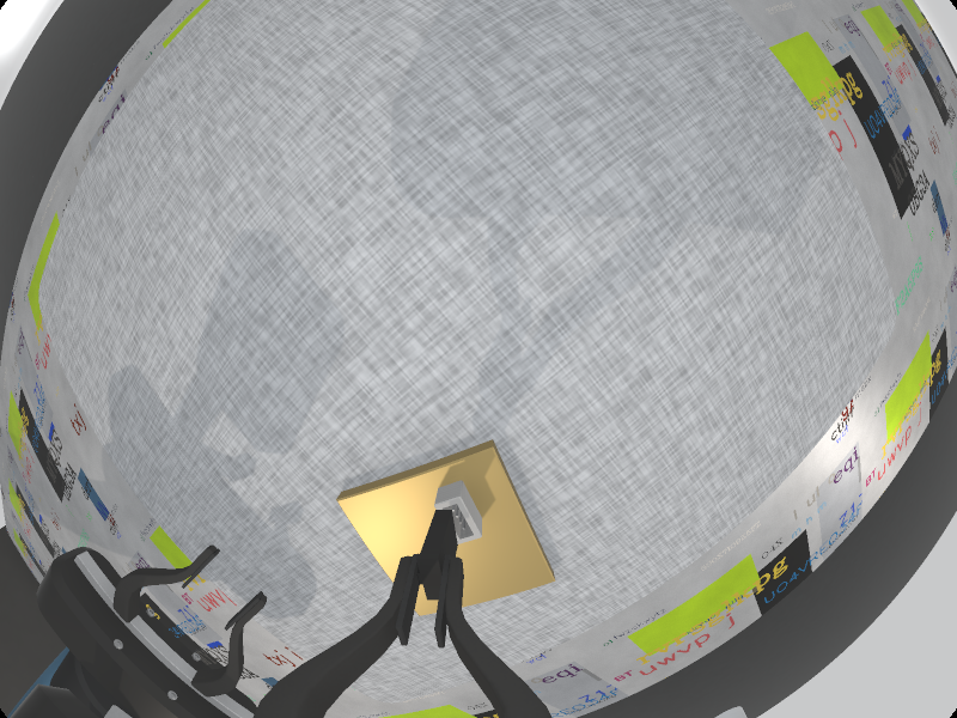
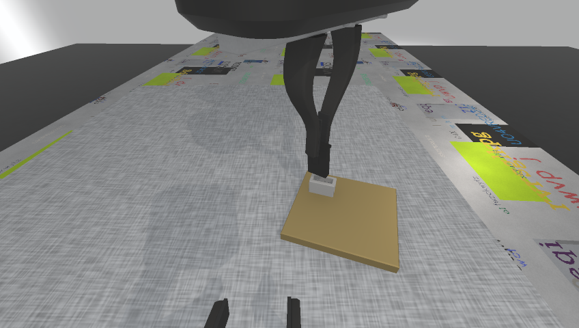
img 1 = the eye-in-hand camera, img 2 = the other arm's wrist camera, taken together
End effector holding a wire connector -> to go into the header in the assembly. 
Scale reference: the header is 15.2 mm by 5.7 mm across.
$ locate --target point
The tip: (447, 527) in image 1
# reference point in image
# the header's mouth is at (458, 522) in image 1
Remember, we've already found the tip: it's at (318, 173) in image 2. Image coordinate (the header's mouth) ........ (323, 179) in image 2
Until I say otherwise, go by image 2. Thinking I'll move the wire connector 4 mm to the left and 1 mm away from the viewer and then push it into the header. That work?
Not yet. That move goes the wrong way. Tilt the wire connector's tail end 4 degrees to the right, pivoting on its tip. Twist it 16 degrees anticlockwise, as seen from its tail end. Move the wire connector 4 mm to the right and 1 mm away from the viewer. Then guide it straight in.

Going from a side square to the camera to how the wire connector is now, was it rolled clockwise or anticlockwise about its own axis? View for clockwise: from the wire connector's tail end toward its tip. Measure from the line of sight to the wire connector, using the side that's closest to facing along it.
clockwise
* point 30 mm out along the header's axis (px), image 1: (451, 580)
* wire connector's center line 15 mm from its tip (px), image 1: (439, 554)
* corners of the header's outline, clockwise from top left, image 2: (314, 175), (333, 179), (332, 183), (312, 179)
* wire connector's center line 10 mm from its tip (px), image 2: (318, 162)
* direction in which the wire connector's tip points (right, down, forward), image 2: [0.08, 0.76, 0.64]
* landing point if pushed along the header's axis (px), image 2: (317, 179)
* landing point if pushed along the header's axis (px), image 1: (448, 515)
